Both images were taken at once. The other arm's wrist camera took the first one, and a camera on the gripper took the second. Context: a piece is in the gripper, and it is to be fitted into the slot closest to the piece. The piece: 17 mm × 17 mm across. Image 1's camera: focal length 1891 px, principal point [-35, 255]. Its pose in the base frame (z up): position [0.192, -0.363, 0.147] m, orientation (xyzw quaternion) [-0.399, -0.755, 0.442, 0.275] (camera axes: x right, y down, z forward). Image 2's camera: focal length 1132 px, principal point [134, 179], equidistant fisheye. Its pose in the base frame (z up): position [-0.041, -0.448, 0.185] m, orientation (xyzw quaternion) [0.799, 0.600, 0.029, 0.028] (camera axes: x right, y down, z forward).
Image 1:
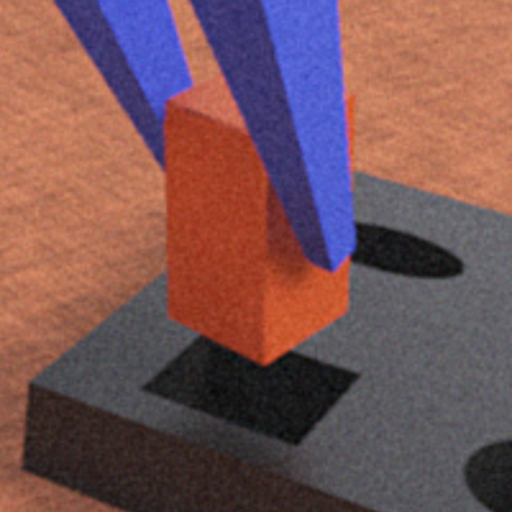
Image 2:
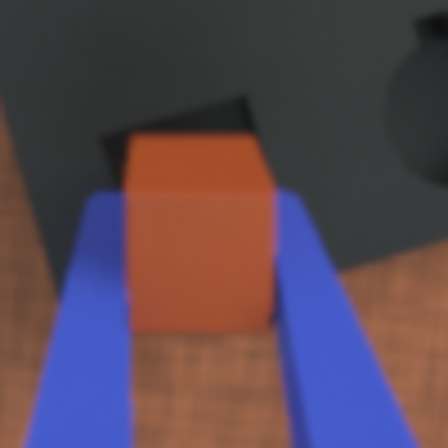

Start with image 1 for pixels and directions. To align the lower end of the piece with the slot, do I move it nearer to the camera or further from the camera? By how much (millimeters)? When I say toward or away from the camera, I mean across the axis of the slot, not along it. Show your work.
Tip at [257, 316], slot at [252, 382]
Gap along the axis ≈ 10.0 mm
Pushed straight in, it lands at [247, 379]
Its miss has a component of 1.8 px further from the camera
Scale that way ≈ 3.63 px/mm
Offset = 1.8 / 3.63 = 0.5 mm
=> 0.5 mm nearer
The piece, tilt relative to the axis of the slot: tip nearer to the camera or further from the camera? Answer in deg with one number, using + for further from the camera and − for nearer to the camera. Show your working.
Tip at [257, 316]
20 mm back along its center line: [258, 188]
If it were straight, that would be at [277, 183]
The difference has a component of 6.0 px nearer to the camera
At about 3.14 px/mm, that's 6.0 / 3.14 = 1.9 mm
Its back end leans asin(1.9 / 20) = 5° that way, so its tip points further from the camera
=> 5
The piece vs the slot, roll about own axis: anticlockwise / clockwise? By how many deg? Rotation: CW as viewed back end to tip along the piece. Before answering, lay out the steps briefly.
Across its tip, its midline runs from [210, 294] to [306, 340]
Matched to the slot, that would run from [200, 301] to [315, 331]
So it's rolled about 16° clockwise
=> 16° clockwise
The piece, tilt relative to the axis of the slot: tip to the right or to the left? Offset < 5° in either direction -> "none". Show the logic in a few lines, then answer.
Tip at [257, 316]
20 mm back along its center line: [258, 188]
If it were straight, that would be at [277, 183]
The difference has a component of 18.0 px to the left
At about 7.75 px/mm, that's 18.0 / 7.75 = 2.3 mm
Its back end leans asin(2.3 / 20) = 7° that way, so its tip points to the right
=> Right
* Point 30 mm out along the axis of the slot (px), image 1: [282, 185]
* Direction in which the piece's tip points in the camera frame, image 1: [0.07, 0.85, 0.52]
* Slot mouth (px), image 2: [194, 188]
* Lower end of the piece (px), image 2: [192, 195]
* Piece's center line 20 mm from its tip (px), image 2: [196, 233]
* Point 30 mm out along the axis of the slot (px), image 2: [209, 210]
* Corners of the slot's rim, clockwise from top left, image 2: [98, 136], [246, 93], [287, 240], [141, 282]
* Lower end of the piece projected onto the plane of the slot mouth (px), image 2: [188, 188]
